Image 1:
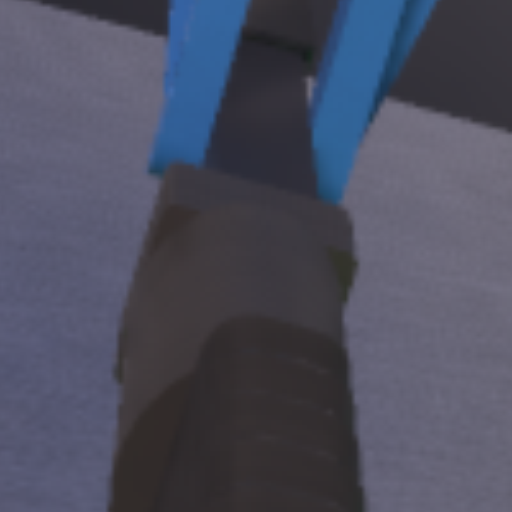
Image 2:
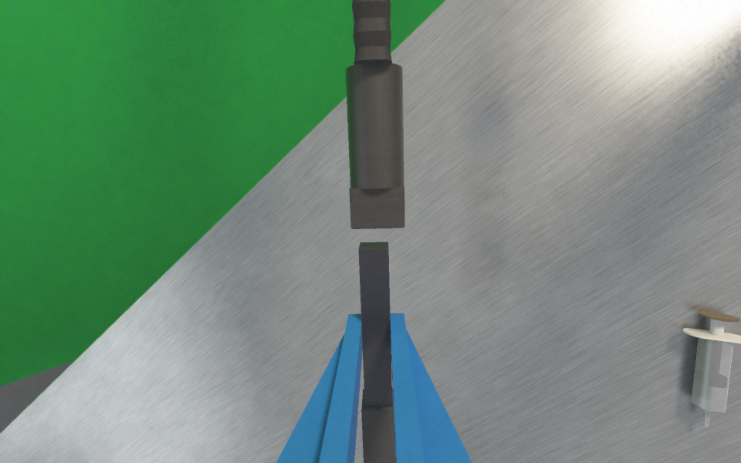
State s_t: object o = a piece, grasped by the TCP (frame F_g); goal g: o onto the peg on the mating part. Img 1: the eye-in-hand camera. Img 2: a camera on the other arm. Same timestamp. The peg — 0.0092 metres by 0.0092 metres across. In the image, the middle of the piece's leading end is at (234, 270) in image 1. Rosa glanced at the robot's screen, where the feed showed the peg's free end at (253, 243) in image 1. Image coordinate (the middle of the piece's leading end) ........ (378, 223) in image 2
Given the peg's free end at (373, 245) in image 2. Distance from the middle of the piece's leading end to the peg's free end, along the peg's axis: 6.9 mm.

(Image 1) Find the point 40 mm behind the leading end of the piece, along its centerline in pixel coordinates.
(234, 463)
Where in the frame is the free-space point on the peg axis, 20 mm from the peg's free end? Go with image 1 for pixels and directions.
(256, 323)
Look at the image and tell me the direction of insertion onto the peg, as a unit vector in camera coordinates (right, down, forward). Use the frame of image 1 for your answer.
[0.05, -0.32, 0.95]
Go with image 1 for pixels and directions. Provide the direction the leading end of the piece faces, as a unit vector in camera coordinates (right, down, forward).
[0.05, -0.33, 0.94]
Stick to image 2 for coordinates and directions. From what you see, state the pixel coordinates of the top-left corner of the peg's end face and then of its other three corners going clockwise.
(360, 242), (388, 241), (388, 248), (358, 249)
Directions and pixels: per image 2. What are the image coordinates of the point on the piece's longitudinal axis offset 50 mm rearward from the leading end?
(373, 53)
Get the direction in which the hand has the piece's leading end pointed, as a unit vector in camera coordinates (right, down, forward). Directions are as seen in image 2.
[0.03, 0.98, 0.20]
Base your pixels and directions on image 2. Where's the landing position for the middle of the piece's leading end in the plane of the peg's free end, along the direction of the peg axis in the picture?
(378, 245)
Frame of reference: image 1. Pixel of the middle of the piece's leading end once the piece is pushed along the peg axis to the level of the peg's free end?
(234, 244)
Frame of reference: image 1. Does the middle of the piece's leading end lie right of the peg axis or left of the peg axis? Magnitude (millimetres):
Left, 2 mm
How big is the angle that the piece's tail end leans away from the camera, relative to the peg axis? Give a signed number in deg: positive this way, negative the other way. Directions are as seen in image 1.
0.5
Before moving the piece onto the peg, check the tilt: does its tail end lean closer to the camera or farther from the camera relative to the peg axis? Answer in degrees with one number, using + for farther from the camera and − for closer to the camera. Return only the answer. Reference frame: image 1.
0.5
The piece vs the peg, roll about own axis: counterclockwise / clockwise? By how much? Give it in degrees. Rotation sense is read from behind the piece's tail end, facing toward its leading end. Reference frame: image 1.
Clockwise, 0.5°
